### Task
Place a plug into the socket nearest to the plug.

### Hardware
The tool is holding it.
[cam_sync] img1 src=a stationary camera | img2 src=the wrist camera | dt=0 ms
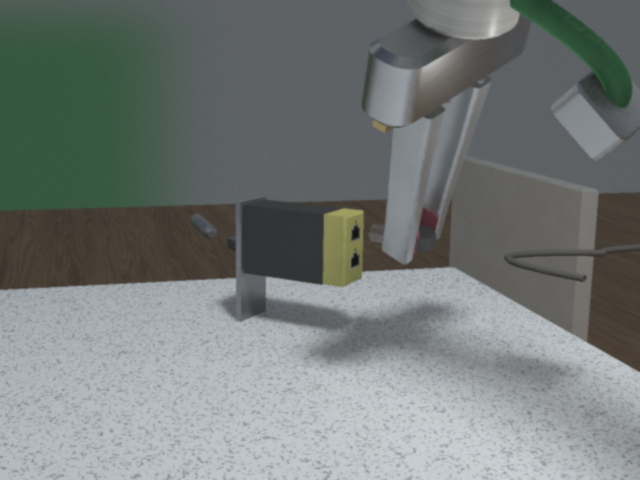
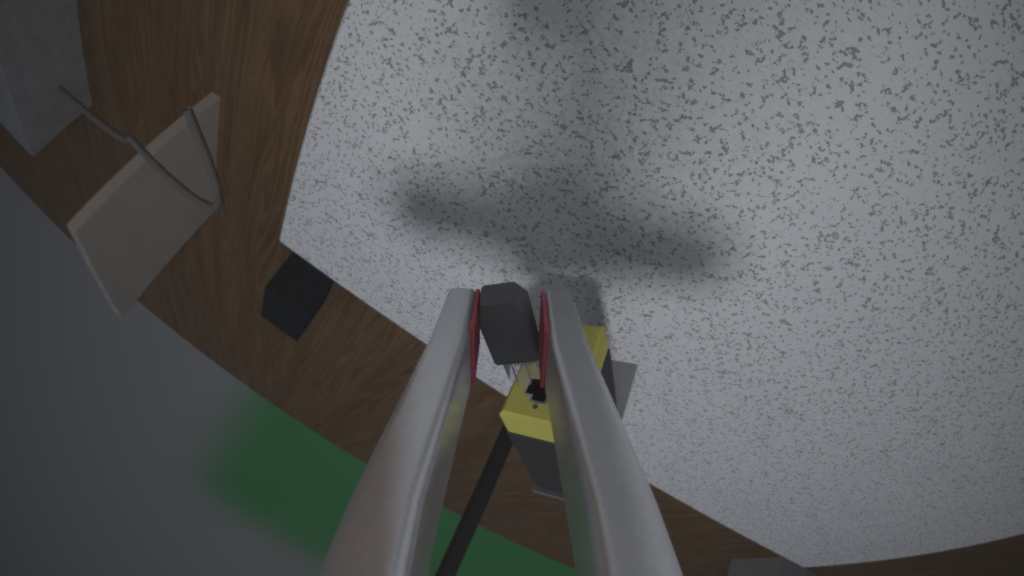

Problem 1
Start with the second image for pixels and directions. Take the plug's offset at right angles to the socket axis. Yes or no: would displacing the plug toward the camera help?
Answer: Yes
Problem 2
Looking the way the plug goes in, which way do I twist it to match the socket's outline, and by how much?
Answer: Clockwise, 20°
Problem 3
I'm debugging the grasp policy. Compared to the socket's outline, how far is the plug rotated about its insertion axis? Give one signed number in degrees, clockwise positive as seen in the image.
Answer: -20°
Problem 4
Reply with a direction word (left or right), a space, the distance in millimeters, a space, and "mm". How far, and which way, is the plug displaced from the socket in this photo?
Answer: left 4 mm
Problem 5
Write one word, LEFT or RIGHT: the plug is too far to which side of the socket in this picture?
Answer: LEFT
